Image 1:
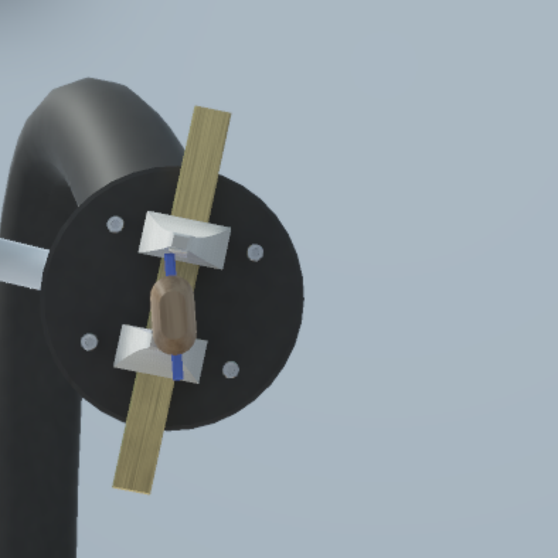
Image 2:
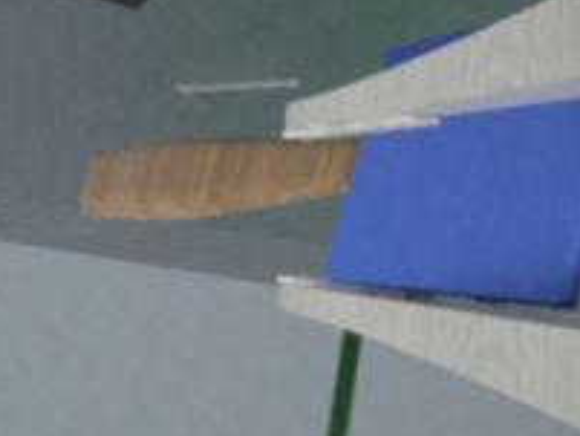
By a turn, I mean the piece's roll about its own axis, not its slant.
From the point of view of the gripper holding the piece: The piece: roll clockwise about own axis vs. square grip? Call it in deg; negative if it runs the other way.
16

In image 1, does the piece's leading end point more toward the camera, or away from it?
toward

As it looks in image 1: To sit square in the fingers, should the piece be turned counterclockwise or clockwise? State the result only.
clockwise

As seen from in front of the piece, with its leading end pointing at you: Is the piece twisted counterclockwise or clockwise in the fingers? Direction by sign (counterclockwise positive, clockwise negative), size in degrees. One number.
16

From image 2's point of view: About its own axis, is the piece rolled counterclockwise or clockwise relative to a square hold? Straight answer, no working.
clockwise
